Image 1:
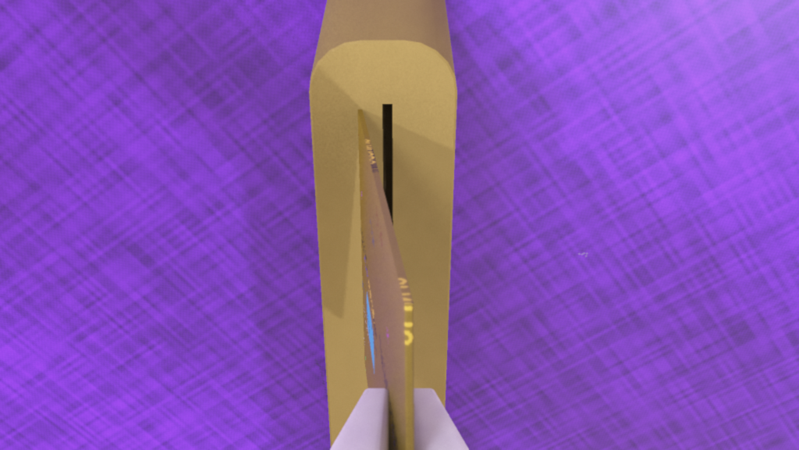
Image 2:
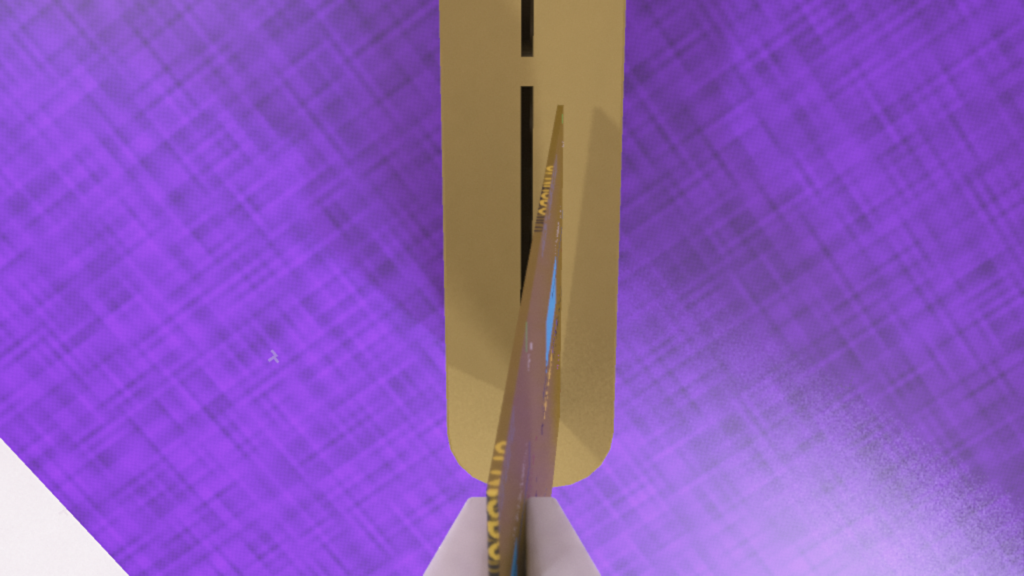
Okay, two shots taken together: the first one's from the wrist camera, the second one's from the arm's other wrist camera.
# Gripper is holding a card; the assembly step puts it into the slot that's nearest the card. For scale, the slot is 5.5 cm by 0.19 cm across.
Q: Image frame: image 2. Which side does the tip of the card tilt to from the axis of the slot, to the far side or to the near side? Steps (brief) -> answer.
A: Tip at [558, 271]
50 mm back along its center line: [531, 475]
If it were straight, that would be at [576, 393]
The difference has a component of 83.2 px to the far side
At about 8.13 px/mm, that's 83.2 / 8.13 = 10.2 mm
Its rear end leans asin(10.2 / 50) = 12° that way, so its tip points to the near side
Final answer: near side

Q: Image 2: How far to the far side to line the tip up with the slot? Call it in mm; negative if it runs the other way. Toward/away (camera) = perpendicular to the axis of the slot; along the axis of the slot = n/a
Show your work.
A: Image 2: tip at [558, 271], slot at [526, 260]
Image 1: tip at [363, 241], slot at [388, 226]
Let g be the gap along the axis, d the offset away from image 2's camera, and s the offset to the right in image 2
s ≈ 4.9 mm
In image 2 it looks 1.9 mm out along the axis: 0.26 g + 0.96 d - 0.05 s = 1.9
In image 1 it looks 3.2 mm out along the axis: 0.54 g - 0.83 d + 0.1 s = 3.2
Solving: g = 6.0 mm, d = 0.6 mm
Final answer: -0.6

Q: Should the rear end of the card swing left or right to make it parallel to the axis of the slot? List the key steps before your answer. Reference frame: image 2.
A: Tip at [558, 271]
50 mm back along its center line: [531, 475]
If it were straight, that would be at [576, 393]
The difference has a component of 52.9 px left
At about 8.83 px/mm, that's 52.9 / 8.83 = 6.0 mm
Its rear end leans asin(6.0 / 50) = 7° that way, so its tip points right
Final answer: right

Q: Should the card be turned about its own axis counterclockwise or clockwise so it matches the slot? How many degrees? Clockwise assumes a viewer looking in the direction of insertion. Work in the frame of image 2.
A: 0°
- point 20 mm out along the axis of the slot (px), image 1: [387, 284]
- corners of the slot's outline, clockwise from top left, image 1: [382, 106], [392, 106], [393, 328], [384, 328]
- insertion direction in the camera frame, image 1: [0.00, -0.54, 0.84]
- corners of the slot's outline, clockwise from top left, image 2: [520, 88], [533, 88], [531, 417], [519, 417]
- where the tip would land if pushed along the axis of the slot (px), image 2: [557, 261]
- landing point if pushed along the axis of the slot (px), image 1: [364, 225]
